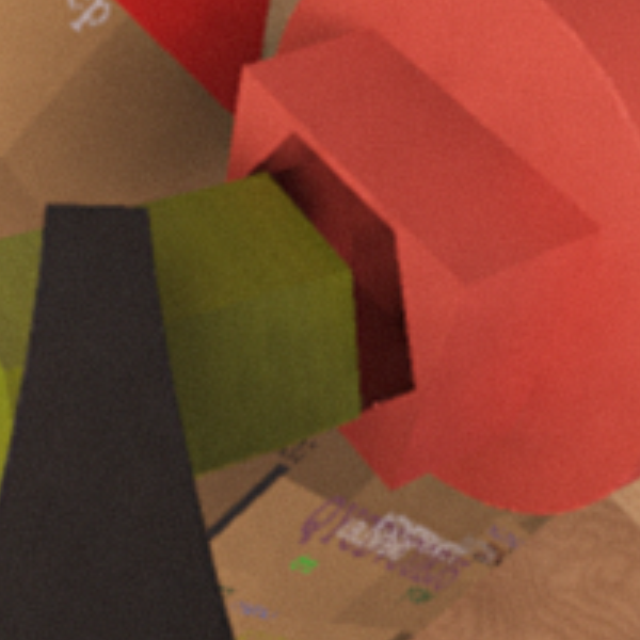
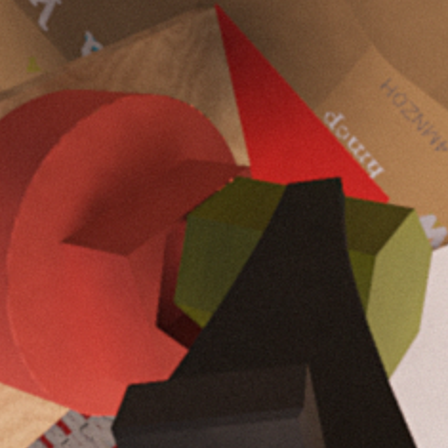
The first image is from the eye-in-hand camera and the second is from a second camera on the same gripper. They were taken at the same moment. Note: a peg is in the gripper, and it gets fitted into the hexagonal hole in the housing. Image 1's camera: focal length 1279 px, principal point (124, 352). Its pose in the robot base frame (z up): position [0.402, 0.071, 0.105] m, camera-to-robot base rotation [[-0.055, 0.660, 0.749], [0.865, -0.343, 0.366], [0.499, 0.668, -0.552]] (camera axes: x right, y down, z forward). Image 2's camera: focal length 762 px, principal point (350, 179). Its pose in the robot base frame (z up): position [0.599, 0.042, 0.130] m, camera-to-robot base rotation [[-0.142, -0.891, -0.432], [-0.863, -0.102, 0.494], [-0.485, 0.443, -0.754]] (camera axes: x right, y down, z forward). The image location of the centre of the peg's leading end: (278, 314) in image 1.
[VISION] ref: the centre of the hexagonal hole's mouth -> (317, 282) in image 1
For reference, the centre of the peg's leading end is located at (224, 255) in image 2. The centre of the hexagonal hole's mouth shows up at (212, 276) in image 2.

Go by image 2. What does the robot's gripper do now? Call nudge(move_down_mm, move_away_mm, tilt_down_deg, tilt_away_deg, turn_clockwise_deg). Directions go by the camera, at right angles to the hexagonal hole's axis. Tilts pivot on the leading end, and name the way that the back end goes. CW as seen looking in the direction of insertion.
nudge(5.1, 2.2, -2, -5, 0)
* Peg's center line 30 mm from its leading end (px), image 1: (59, 380)
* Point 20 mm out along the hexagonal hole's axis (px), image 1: (176, 338)
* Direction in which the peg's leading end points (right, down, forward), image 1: [0.88, -0.26, 0.40]
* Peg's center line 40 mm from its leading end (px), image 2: (391, 295)
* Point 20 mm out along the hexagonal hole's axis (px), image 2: (286, 292)
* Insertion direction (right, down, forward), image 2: [-0.86, -0.10, 0.49]
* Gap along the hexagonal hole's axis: 4 mm
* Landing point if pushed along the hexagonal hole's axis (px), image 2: (211, 253)
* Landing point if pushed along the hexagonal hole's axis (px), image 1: (303, 304)
